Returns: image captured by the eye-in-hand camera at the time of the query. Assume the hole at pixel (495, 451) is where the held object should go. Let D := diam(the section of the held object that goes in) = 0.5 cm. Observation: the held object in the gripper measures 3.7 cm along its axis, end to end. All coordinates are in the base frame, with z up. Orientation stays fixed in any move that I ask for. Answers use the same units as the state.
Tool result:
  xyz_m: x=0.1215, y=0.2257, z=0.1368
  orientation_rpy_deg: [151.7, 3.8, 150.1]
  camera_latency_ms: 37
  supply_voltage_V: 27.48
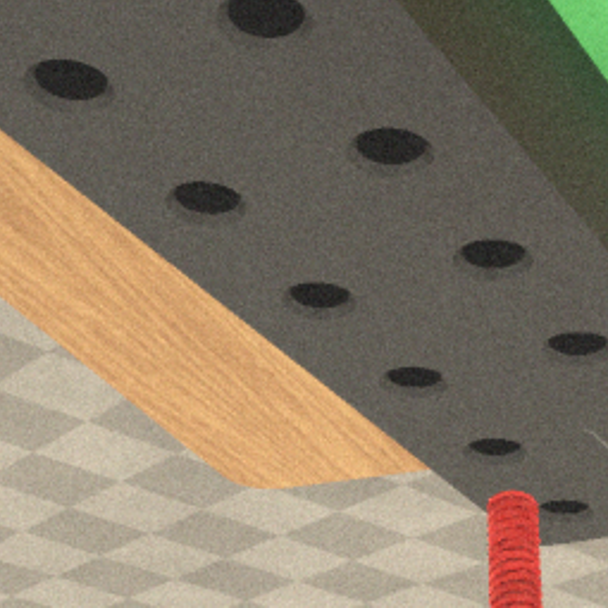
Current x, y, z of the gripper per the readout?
x=0.1215, y=0.2257, z=0.1368
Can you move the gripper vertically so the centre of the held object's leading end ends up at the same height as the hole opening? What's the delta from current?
x=0.0000, y=0.0000, z=-0.0224
